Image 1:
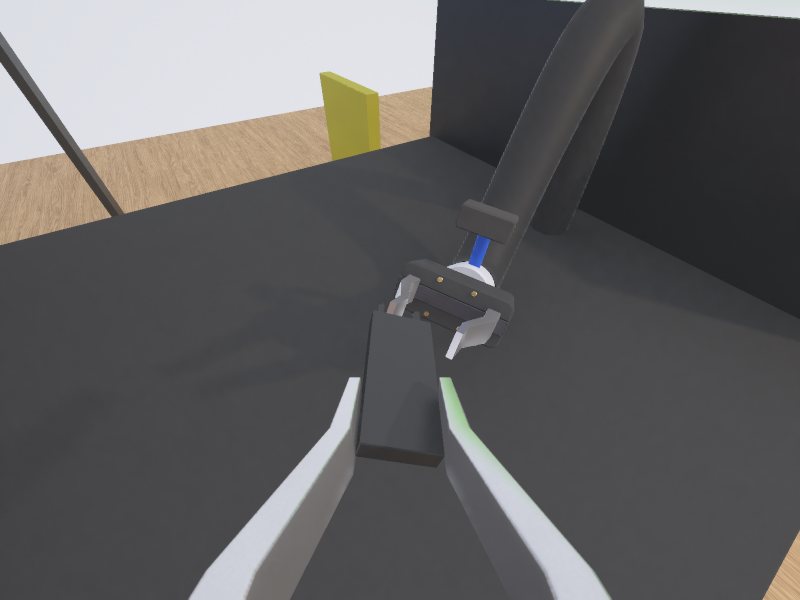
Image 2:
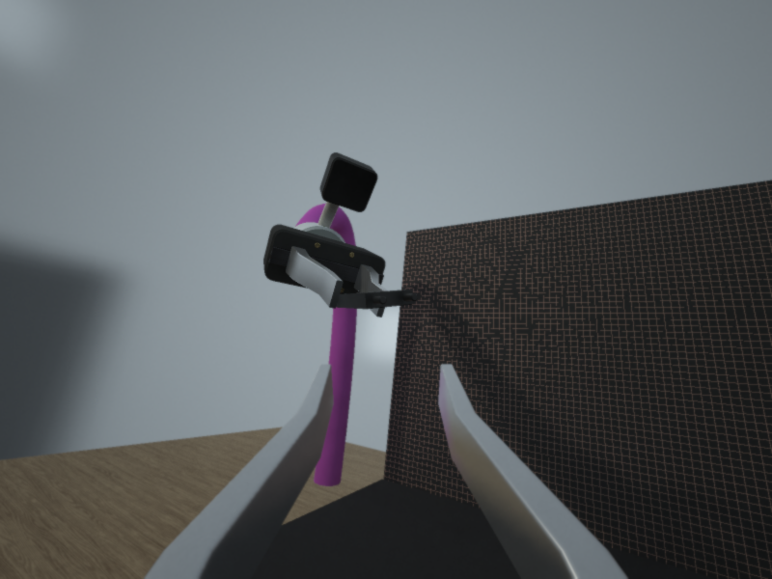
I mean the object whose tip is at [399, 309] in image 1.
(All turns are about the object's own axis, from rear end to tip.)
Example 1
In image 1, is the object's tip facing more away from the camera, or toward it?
Away
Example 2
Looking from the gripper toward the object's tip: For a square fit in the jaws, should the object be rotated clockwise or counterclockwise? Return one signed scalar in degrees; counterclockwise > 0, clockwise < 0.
16
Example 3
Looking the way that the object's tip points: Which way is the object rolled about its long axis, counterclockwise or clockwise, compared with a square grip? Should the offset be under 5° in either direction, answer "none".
Clockwise
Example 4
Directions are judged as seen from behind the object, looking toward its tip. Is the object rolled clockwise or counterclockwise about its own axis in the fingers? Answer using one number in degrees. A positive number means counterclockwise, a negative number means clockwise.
-16
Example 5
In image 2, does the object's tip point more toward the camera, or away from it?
Toward
